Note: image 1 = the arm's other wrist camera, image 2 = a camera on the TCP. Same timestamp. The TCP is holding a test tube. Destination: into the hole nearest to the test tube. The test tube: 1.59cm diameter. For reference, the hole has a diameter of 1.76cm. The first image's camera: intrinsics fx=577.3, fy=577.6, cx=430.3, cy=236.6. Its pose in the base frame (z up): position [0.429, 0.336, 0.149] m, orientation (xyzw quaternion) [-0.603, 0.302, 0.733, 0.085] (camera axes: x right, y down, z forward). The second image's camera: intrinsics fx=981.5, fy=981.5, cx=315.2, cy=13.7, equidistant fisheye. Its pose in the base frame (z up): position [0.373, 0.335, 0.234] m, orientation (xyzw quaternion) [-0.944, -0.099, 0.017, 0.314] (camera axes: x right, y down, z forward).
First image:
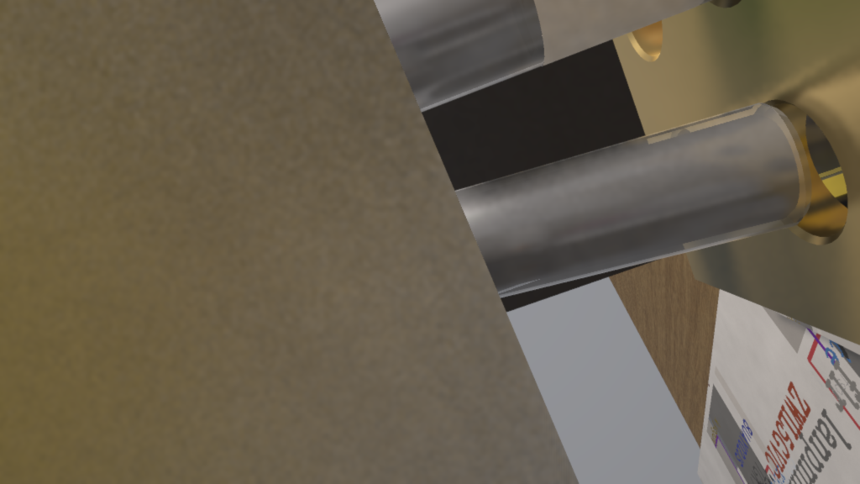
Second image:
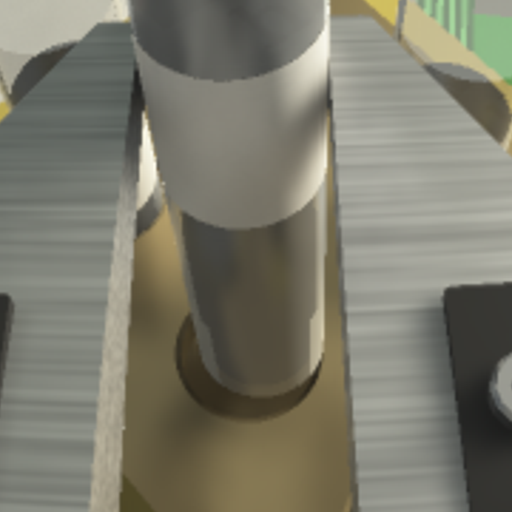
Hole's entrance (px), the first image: (792, 173)
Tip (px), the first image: (782, 162)
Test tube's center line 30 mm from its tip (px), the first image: (544, 226)
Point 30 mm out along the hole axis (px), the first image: (563, 254)
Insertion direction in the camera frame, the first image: [0.94, -0.34, -0.09]
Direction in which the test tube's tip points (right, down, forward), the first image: [0.94, -0.26, -0.21]
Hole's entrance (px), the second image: (248, 351)
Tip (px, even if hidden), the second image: (261, 344)
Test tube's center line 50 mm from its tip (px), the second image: (236, 95)
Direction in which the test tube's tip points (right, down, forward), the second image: [0.00, 0.70, 0.71]
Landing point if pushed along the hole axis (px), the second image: (261, 346)
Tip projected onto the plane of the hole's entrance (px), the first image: (791, 159)

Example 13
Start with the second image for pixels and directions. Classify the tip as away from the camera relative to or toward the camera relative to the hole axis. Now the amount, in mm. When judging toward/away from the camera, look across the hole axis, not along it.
Away, 1 mm

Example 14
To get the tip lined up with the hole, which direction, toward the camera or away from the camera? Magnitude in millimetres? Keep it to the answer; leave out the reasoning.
Toward, 1 mm

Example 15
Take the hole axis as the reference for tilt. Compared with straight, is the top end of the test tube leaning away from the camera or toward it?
Away

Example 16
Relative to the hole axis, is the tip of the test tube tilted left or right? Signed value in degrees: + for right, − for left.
1

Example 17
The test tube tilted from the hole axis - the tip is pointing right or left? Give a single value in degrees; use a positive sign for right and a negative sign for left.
1

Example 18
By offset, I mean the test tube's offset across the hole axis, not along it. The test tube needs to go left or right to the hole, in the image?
Left

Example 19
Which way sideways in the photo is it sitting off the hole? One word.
right

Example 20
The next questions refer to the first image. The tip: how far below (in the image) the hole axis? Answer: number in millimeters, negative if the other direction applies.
-2
